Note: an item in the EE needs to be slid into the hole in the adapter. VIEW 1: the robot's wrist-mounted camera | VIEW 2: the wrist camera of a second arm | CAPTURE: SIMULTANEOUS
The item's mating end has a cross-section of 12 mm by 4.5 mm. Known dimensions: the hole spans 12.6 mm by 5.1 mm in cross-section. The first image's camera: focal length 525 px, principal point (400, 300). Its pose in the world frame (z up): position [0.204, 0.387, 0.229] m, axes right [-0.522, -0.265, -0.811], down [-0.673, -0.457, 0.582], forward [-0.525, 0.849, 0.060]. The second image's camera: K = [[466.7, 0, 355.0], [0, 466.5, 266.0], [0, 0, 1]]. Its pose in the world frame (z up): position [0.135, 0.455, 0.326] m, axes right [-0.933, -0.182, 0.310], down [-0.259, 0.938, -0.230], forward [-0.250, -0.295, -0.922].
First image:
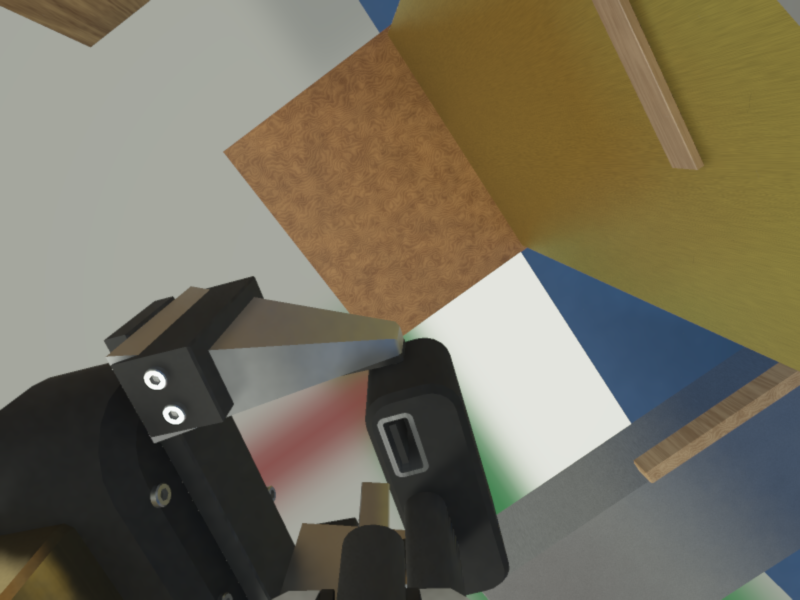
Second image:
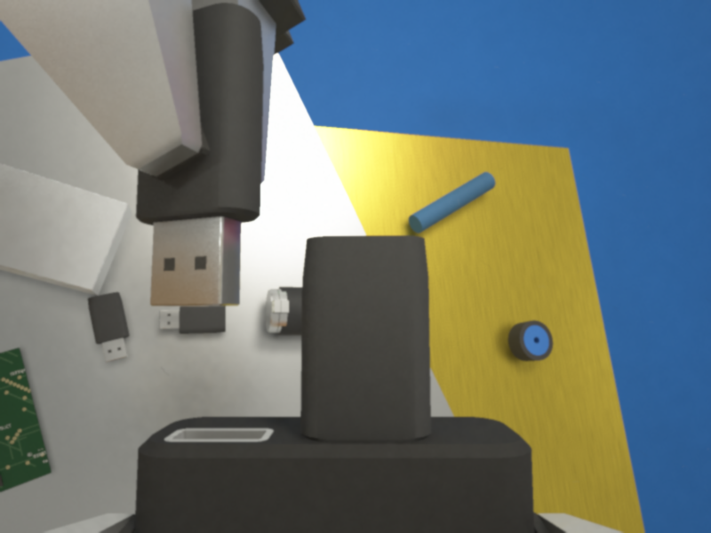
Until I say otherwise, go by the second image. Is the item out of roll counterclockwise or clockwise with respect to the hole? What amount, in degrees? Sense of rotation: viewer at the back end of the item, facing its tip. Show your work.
Across its tip, its midline runs from (161, 306) to (230, 305)
Matched to the hole, that would run from (151, 306) to (238, 306)
So it's rolled about 21° clockwise
Final answer: clockwise, 21°
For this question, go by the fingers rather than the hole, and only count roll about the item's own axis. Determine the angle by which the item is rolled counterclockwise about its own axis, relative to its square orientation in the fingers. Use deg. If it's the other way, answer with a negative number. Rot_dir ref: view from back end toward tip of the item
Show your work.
Across its tip, its midline runs from (161, 306) to (230, 305)
Square in the fingers, that would run from (158, 306) to (233, 305)
So it's rolled about 5° clockwise
Final answer: -5
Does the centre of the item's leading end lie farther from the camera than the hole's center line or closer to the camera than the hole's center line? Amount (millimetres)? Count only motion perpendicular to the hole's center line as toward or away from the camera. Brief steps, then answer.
The second image: tip at (194, 306), hole at (220, 435)
The first image: tip at (373, 510), hole at (403, 445)
Let g be the gap along the axis, d the offset away from the second image's camera, and s the offset to the right in the second image
s ≈ -4.0 mm
In the second image it looks 17.1 mm out along the axis: 0.97 g + 0.24 d + 0.01 s = 17.1
In the first image it looks -5.4 mm across the axis (right is positive): 0.85 d + 0.52 s = -5.4
Solving: g = 18.6 mm, d = -3.9 mm
Final answer: closer, 3.9 mm
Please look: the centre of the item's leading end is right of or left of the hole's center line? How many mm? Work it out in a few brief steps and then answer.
Tip at (194, 306), hole at (220, 435)
Gap along the axis ≈ 18.6 mm
Pushed straight in, it lands at (190, 444)
Its miss has a component of 30.4 px left
Scale that way ≈ 7.51 px/mm
Offset = 30.4 / 7.51 = 4.0 mm
Final answer: left, 4.0 mm
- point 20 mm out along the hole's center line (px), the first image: (406, 522)
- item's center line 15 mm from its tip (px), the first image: (370, 591)
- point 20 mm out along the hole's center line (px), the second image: (224, 297)
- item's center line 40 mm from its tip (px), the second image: (203, 33)
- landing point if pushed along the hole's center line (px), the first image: (375, 441)
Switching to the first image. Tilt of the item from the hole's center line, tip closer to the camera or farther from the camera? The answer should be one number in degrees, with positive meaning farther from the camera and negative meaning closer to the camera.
0
